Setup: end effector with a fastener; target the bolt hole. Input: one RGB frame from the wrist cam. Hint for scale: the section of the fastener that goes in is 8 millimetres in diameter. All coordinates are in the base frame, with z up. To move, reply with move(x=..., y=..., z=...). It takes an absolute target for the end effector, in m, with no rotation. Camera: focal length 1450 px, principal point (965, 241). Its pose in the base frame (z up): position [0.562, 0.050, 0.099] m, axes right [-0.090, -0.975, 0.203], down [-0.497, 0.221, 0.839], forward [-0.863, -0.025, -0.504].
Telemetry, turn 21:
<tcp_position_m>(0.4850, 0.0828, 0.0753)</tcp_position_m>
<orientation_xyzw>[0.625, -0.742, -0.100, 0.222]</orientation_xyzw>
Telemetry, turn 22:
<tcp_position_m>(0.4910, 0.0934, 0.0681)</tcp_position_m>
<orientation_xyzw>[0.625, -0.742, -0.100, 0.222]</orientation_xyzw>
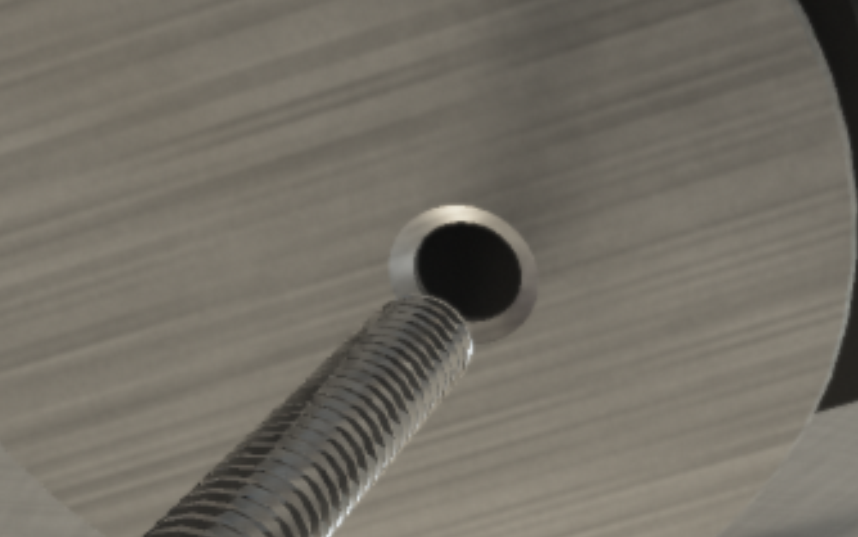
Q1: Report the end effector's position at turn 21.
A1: (0.4850, 0.0828, 0.0753)

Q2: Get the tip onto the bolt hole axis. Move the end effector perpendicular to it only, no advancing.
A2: move(x=0.4920, y=0.0931, z=0.0673)
